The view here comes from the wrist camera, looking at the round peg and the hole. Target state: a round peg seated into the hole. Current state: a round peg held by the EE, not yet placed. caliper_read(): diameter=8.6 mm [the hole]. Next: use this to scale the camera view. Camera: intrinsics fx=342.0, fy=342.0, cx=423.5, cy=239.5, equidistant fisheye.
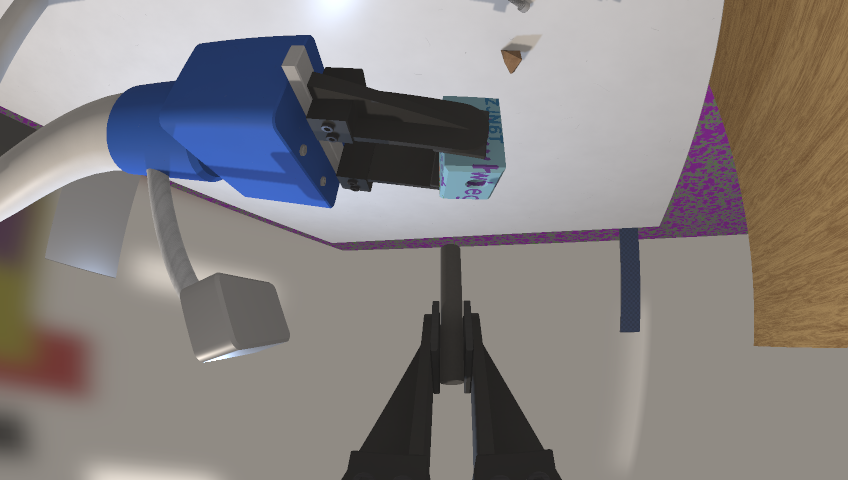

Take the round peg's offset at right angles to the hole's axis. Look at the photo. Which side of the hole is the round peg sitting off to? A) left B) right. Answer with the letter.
A
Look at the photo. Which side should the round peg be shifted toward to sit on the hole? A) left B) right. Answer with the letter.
B
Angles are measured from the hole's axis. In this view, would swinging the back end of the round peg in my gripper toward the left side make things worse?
No
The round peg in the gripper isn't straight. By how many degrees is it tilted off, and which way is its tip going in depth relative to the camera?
23°, tip away from the camera
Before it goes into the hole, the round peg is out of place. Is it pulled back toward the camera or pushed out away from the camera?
Pulled back
